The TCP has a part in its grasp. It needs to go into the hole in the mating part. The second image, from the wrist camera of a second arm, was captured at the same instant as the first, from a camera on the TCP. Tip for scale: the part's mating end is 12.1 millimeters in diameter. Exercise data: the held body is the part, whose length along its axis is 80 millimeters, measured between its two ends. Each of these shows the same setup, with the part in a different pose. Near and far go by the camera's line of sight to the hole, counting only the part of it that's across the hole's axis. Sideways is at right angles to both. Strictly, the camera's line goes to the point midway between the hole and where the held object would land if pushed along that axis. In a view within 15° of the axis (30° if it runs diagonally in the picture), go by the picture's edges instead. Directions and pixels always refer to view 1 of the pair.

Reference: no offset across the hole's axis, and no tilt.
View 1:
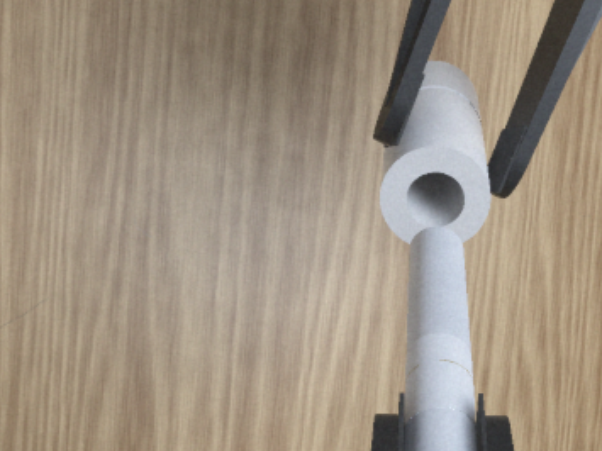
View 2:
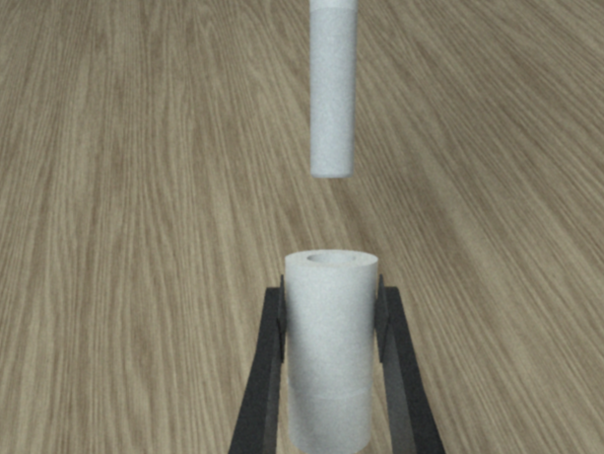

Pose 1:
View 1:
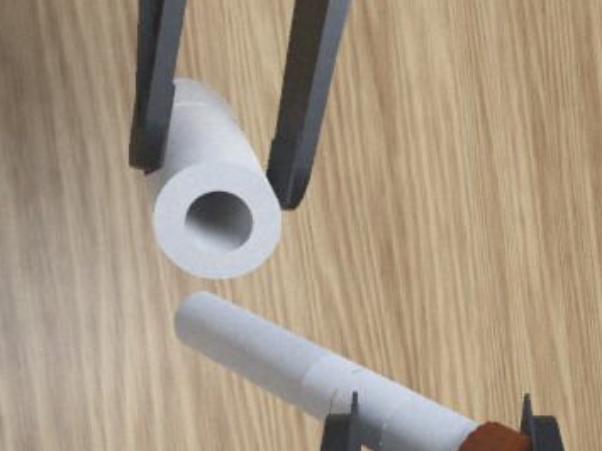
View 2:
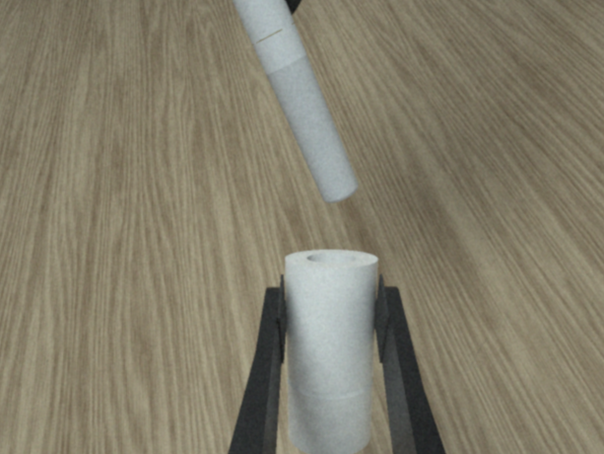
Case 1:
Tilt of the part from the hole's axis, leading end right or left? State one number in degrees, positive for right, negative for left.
-29
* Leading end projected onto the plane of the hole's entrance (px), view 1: [186, 278]

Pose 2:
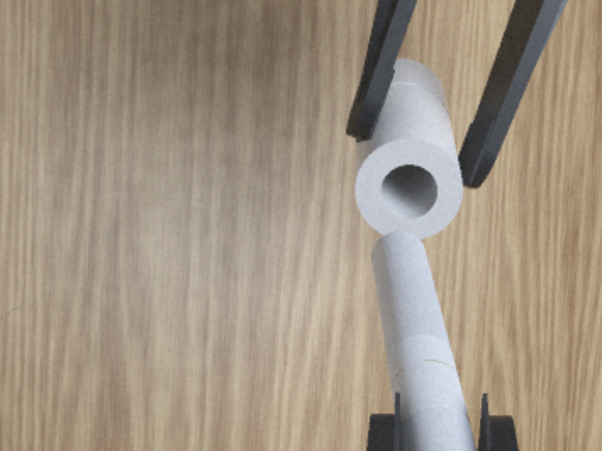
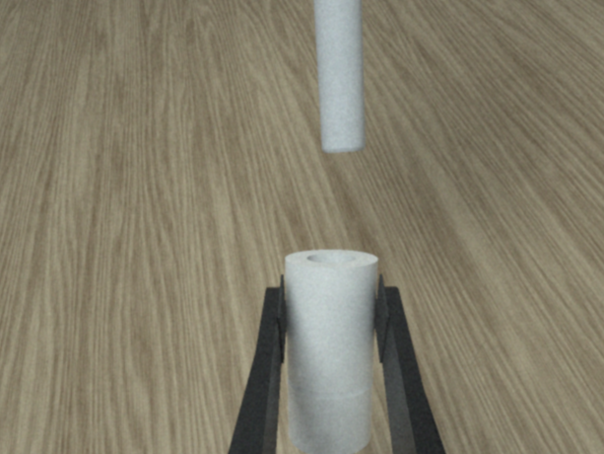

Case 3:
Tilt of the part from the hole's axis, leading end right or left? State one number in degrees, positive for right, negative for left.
-4
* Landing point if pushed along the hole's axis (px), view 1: [394, 192]

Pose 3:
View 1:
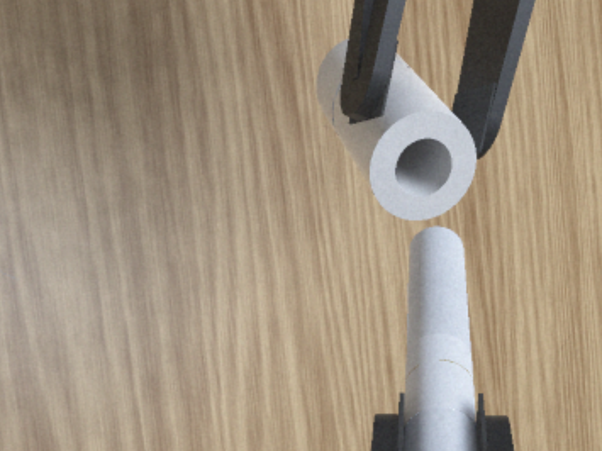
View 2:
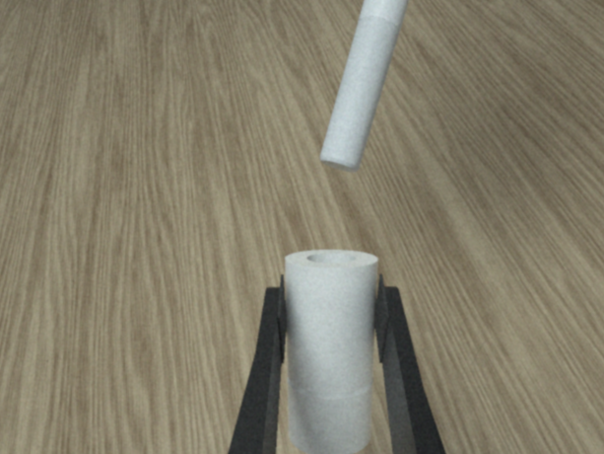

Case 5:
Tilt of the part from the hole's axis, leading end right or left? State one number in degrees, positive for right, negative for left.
16
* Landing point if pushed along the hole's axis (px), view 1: [402, 198]

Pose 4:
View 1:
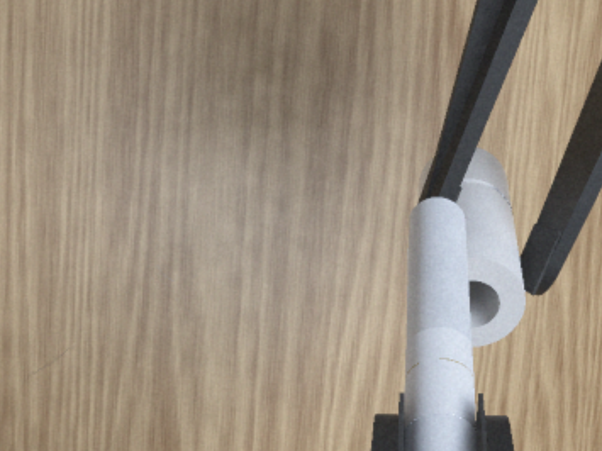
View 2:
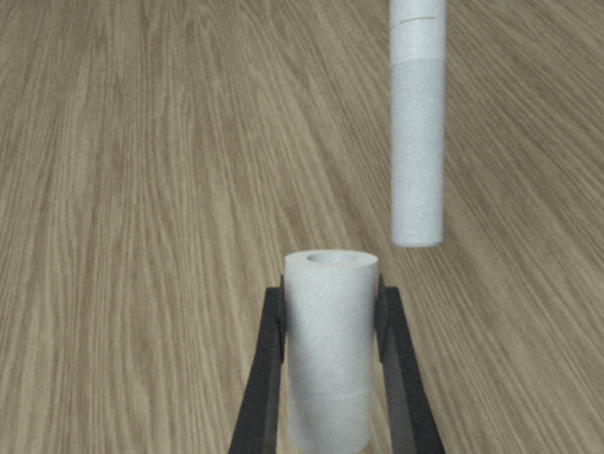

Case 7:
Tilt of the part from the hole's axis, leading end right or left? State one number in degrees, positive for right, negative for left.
0
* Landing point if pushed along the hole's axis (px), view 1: [436, 201]
